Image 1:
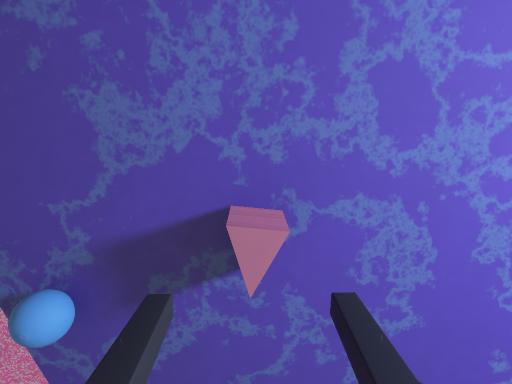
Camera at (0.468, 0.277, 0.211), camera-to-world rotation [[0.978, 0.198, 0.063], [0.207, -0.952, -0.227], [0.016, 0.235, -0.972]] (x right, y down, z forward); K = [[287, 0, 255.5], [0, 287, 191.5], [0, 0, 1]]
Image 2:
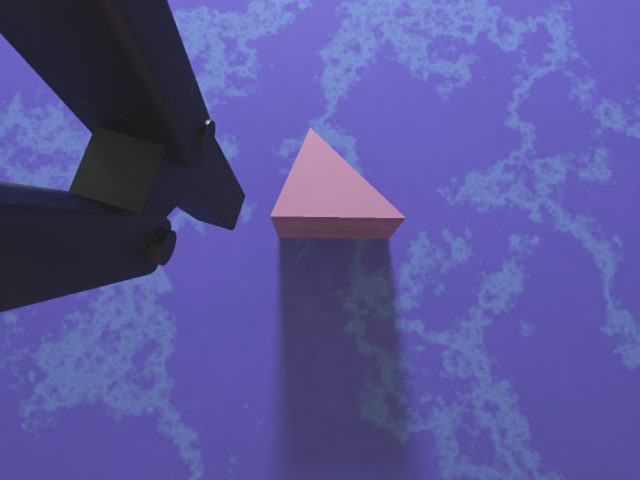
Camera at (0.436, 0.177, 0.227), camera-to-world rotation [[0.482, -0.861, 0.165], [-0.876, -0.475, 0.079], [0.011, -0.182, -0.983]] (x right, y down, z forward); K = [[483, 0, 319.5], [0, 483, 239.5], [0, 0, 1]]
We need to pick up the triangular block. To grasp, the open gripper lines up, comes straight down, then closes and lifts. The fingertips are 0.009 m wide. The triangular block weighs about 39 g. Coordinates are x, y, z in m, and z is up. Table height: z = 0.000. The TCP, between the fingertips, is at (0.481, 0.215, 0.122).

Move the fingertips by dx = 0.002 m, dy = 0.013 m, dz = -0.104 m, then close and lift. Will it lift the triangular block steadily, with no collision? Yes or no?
No

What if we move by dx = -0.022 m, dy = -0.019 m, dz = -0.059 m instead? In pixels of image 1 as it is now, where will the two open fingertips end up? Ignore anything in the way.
(156, 262) and (255, 261)
